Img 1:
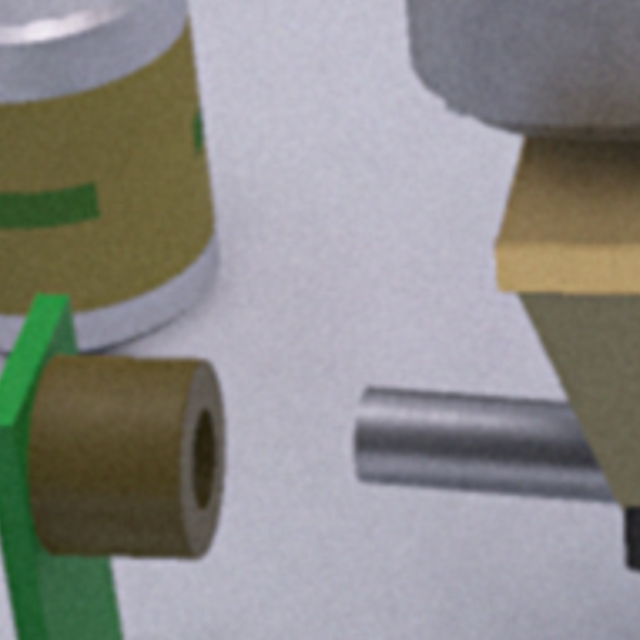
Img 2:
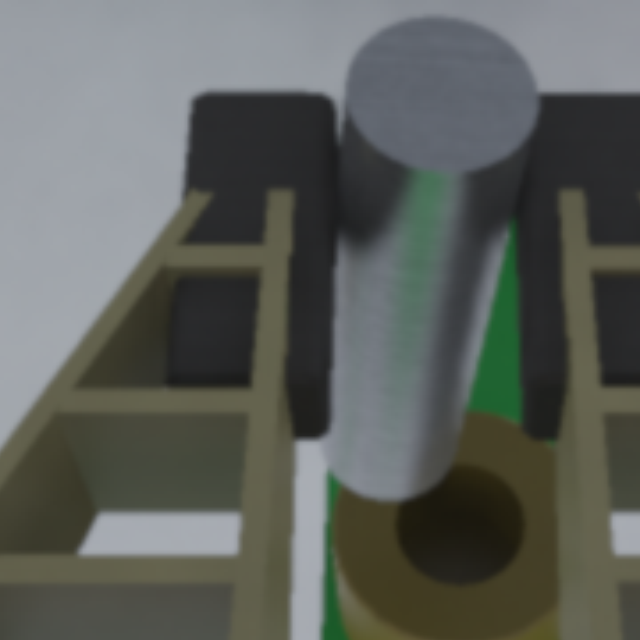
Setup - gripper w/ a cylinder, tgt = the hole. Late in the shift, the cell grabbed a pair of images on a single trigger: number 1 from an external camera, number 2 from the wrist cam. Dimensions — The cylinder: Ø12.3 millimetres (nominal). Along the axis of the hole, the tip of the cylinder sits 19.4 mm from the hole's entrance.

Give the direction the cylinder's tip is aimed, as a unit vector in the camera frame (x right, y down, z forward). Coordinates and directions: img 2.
[-0.10, 0.53, 0.84]
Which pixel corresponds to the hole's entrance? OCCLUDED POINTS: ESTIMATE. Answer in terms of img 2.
(460, 523)
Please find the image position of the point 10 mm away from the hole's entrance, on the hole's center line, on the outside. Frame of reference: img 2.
(462, 481)
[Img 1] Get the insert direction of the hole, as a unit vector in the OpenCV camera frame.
[-0.99, -0.03, 0.17]
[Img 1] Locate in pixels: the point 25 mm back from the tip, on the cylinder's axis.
(562, 450)
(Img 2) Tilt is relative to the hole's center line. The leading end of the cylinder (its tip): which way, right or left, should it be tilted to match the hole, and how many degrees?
Right, 5°
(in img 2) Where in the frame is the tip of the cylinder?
(388, 435)
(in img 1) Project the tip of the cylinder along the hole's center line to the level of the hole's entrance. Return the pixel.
(215, 430)
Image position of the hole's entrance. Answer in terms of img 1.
(204, 459)
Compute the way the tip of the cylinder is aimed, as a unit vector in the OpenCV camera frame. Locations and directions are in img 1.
[-0.97, -0.07, 0.24]
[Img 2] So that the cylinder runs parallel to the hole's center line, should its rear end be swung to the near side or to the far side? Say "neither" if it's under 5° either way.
neither
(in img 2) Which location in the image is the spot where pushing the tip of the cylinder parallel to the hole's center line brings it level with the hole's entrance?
(392, 521)
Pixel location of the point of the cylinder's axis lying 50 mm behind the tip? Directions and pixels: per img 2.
(442, 93)
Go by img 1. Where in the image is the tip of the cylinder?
(366, 434)
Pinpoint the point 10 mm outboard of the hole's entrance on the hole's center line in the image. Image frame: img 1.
(282, 461)
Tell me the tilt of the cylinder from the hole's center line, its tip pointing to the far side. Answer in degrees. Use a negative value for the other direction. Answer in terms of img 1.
4
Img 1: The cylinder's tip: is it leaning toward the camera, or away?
away
